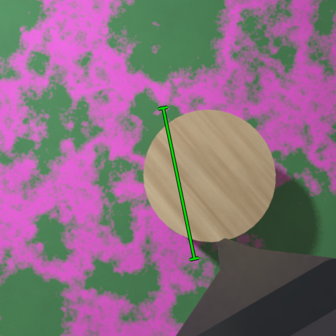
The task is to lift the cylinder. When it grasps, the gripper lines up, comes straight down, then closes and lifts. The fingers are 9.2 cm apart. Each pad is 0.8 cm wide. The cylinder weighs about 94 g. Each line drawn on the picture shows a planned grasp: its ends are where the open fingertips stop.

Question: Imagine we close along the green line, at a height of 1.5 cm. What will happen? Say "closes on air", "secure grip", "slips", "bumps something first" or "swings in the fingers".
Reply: secure grip
